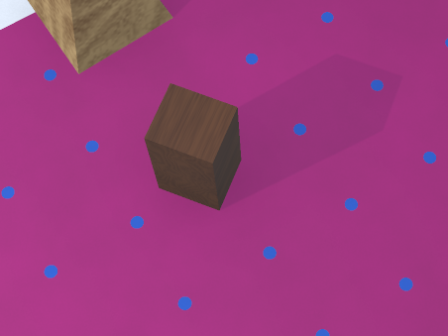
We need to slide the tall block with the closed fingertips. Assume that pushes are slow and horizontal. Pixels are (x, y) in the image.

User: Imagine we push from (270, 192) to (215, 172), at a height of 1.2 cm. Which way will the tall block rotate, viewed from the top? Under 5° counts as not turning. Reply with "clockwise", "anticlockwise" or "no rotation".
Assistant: no rotation

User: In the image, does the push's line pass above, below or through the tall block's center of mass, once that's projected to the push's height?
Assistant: Through it

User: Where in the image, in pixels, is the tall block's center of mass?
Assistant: (196, 149)
